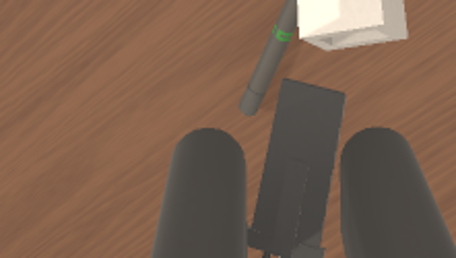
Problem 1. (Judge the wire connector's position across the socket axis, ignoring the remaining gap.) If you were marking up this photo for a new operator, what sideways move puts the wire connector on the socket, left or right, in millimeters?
Right, 6.0 mm

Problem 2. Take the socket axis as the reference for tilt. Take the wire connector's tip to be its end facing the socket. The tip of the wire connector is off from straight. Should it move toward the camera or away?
away

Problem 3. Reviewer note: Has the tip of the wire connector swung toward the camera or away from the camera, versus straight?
The tip has swung 7° toward the camera.

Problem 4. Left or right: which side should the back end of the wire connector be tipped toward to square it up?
Right
